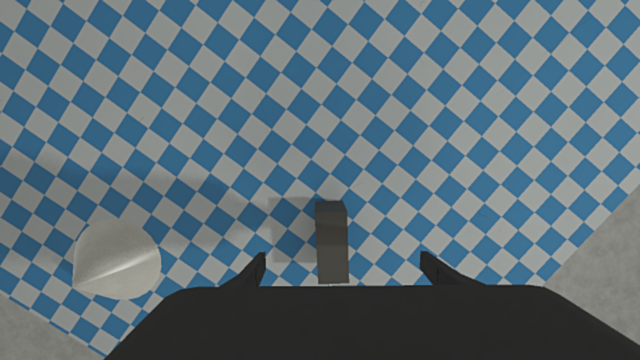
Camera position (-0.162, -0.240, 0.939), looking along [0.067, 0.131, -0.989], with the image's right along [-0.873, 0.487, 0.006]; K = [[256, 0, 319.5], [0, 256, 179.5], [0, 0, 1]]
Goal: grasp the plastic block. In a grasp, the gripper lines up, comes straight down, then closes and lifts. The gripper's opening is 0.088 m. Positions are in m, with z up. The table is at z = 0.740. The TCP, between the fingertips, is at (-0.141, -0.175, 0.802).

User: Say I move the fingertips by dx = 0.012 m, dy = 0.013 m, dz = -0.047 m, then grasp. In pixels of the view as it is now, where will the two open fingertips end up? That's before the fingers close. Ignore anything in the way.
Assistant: (273, 252) and (388, 252)

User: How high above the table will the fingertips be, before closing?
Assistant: 0.015 m

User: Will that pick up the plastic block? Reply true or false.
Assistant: true
